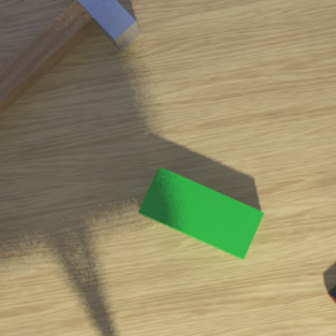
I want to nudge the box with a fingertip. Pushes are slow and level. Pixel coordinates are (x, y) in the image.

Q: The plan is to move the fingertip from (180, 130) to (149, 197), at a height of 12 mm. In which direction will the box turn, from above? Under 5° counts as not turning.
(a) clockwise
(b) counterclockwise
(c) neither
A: b

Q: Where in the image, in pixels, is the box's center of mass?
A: (201, 214)
